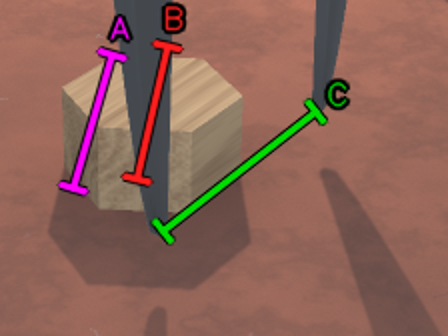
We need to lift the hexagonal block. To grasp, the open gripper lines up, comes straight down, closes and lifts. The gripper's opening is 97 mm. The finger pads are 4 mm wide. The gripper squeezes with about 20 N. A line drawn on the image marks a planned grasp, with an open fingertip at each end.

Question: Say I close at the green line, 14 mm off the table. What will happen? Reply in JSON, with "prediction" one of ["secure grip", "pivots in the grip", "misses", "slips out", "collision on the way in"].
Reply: {"prediction": "misses"}
